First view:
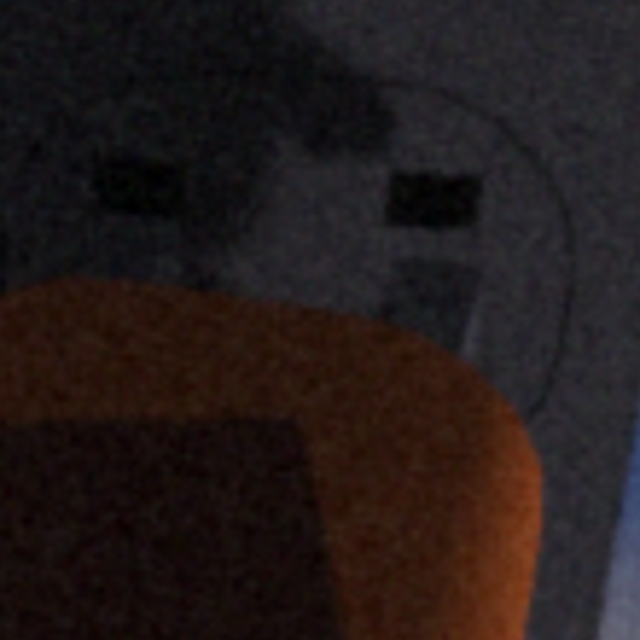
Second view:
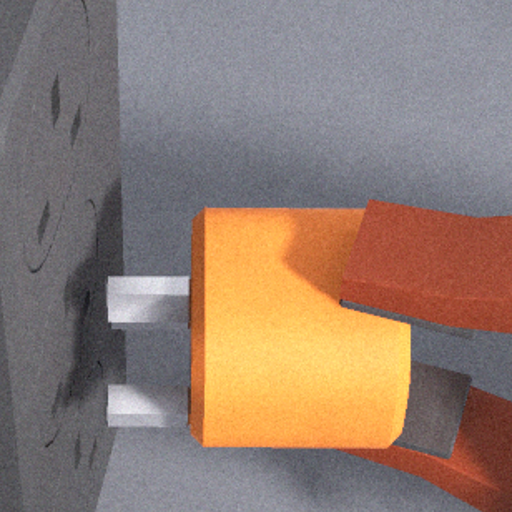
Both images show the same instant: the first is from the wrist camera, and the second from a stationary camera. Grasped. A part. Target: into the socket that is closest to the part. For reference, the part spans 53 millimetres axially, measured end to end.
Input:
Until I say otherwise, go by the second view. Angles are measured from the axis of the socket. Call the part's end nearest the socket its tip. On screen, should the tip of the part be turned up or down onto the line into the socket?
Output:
up
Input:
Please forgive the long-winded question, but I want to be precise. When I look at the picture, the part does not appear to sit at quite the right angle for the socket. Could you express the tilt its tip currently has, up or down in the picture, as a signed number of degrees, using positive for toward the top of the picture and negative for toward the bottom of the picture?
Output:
-9°
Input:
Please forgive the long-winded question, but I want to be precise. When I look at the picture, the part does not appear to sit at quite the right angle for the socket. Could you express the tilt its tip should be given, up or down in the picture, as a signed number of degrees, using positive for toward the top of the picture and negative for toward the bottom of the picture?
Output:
+9°
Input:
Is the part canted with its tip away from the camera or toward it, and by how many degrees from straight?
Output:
Tip toward the camera, 7°
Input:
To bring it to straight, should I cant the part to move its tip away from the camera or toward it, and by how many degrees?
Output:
Tip away from the camera, 7°
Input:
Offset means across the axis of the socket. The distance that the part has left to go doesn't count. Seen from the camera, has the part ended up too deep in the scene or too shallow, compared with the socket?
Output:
Too shallow
